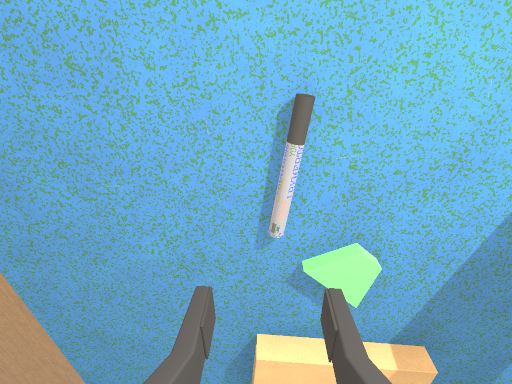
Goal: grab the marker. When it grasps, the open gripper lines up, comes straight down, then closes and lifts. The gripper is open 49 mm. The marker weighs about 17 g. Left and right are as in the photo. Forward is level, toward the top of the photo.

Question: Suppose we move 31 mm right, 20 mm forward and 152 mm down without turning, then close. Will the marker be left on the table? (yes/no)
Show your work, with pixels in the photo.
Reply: Open fingertips: [274, 151] and [328, 151]
Their height above the table: 6 mm
Way in: clear.
The fingers overlap it by 10 mm from their tips.
Width at the pads: 20 mm
Once gripped, the pads press on it head-on.
Weight: about 17 g
Center of mass: [289, 172], 22 mm horizontally from the middle of where it's gripped
The pads can hold that.
Answer: no
